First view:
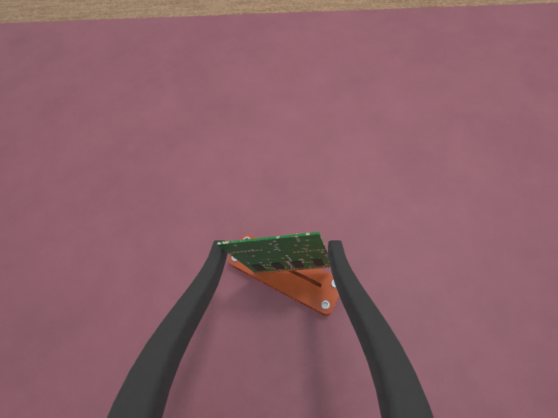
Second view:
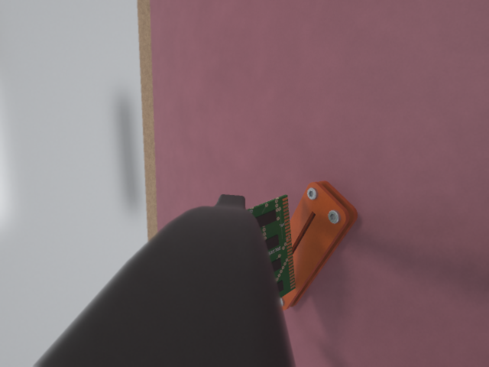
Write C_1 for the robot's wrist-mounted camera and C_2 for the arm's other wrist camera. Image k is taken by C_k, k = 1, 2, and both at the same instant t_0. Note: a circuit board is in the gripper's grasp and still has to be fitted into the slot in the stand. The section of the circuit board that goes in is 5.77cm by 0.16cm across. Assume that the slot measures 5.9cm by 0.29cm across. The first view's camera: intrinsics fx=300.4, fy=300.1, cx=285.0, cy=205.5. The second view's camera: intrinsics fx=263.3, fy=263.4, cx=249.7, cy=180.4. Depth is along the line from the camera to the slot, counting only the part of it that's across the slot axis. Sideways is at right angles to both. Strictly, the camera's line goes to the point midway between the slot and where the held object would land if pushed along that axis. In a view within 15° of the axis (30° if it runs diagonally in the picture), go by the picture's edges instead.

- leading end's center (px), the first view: (293, 269)
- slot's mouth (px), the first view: (285, 267)
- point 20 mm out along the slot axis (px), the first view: (283, 258)
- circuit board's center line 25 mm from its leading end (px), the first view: (284, 259)
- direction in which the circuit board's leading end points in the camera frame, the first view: [0.24, 0.44, 0.86]
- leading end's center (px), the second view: (291, 243)
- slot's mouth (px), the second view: (293, 248)
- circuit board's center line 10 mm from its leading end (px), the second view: (277, 250)
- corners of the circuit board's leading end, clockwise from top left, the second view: (285, 195), (287, 196), (295, 286), (293, 285)
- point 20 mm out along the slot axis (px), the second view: (265, 257)
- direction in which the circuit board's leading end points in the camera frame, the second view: [0.80, -0.26, 0.54]
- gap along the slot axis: 5.0 mm
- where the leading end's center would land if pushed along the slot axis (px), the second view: (297, 241)
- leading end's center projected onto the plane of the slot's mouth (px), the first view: (293, 271)

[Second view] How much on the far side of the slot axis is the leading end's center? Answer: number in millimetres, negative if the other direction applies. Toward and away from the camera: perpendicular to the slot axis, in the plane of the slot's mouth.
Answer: -5.8

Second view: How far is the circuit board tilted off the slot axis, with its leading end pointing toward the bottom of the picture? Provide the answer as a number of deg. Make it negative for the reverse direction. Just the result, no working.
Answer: -10

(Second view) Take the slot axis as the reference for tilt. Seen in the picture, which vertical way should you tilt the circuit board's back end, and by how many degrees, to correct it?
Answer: Up, 10°

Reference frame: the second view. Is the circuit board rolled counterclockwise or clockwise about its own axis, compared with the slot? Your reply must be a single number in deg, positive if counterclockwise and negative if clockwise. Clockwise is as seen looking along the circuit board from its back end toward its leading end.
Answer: 29

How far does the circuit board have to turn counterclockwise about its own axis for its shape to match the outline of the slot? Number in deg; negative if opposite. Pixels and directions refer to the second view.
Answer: -29

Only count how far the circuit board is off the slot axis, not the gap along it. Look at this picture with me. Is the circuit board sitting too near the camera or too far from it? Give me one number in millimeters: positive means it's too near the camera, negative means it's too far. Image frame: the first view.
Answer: +4.3 mm
